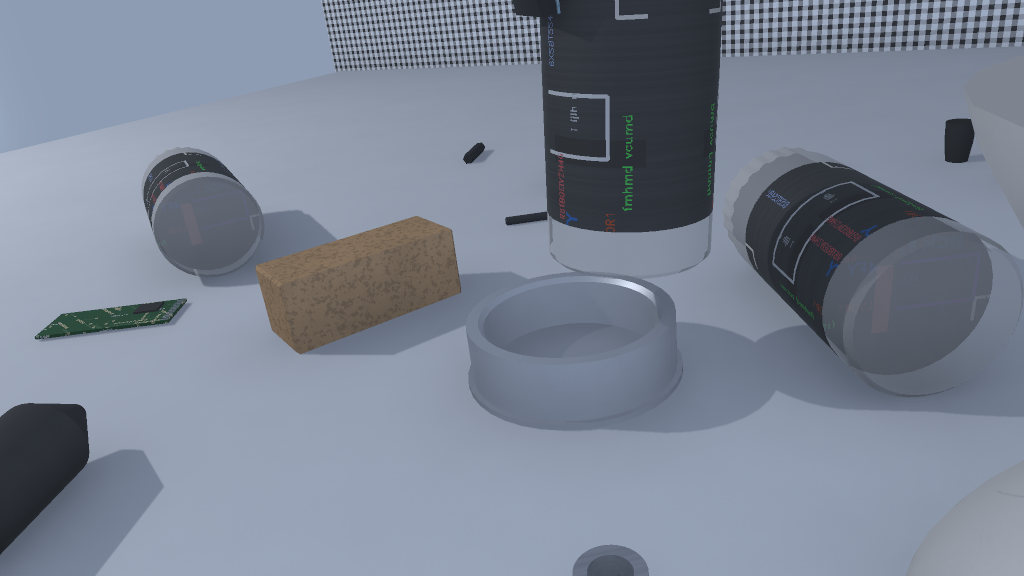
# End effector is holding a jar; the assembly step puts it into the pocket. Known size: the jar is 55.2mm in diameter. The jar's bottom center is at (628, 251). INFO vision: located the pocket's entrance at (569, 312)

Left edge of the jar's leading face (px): (555, 253)
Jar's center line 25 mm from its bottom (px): (628, 181)
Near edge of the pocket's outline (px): (568, 354)
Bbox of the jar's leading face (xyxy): [555, 229, 704, 279]
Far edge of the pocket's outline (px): (569, 278)
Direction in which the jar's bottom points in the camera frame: [0.05, 0.92, 0.38]
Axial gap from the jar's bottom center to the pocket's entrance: 20.2 mm
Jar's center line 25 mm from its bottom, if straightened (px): (624, 182)
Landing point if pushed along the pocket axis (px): (631, 304)

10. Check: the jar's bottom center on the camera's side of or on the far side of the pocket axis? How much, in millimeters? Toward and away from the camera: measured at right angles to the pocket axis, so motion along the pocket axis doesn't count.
3.0 mm to the far side

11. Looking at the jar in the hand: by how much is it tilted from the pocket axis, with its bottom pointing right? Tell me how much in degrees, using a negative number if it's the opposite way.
-3

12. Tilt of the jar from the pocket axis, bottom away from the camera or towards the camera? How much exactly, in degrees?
1° towards
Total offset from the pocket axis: 22.5 mm
